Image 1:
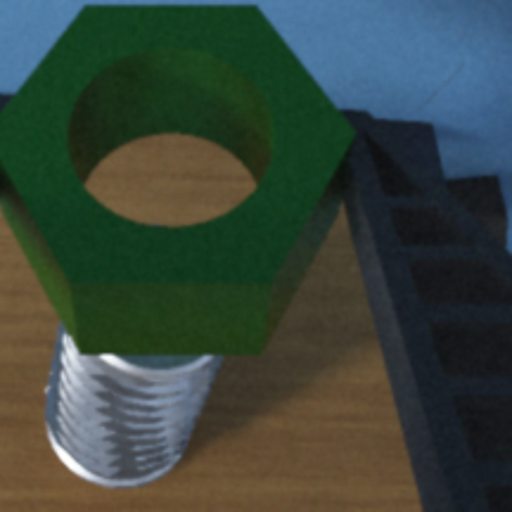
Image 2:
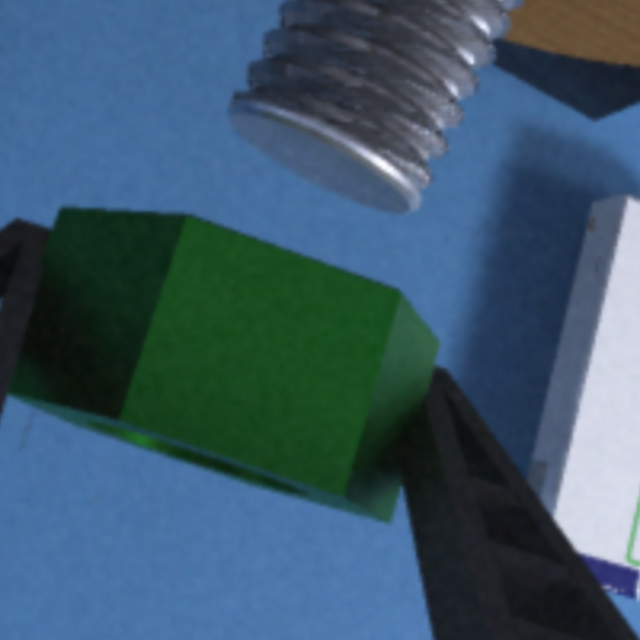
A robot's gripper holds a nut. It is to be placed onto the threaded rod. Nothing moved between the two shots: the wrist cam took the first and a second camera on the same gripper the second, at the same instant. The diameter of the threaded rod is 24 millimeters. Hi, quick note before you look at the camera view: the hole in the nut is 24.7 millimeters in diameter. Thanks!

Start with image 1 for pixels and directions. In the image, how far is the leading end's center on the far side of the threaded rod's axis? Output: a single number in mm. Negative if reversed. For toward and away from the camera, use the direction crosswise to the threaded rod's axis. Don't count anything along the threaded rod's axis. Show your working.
Image 1: leading end at [170, 214], threaded rod at [154, 294]
Image 2: leading end at [253, 273], threaded rod at [318, 164]
Let g be the gap along the axis, d the offset away from image 1's camera, and s the offset to the right in image 1
s ≈ -0.9 mm
In image 1 it looks 10.3 mm out along the axis: 0.5 g + 0.86 d = 10.3
In image 2 it looks 13.8 mm out along the axis: 0.98 g + 0.19 d - 0.08 s = 13.8
Solving: g = 13.2 mm, d = 4.3 mm
Final answer: 4.3

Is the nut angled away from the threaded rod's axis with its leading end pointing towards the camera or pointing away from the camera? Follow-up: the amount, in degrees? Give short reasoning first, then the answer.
If it were straight, the nut would be seen about 34° from end-on
It's seen about 28° from end-on
Its back end leans 34 - 28 = 6° towards the camera, so its leading end points away from the camera
Final answer: away, 6°

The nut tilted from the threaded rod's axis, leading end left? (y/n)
no
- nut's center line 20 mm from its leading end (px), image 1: [170, 134]
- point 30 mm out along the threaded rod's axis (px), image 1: [191, 169]
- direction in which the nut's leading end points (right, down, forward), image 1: [0.00, 0.65, 0.76]
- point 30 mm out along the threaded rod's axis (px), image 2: [188, 417]
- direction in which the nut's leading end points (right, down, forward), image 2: [0.30, -0.91, 0.28]
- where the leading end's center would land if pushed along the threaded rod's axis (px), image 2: [308, 168]
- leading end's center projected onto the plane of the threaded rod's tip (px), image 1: [155, 265]

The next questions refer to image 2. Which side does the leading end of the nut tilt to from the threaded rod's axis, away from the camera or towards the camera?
away

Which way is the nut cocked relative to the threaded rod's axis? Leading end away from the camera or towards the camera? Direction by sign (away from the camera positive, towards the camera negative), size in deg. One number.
3
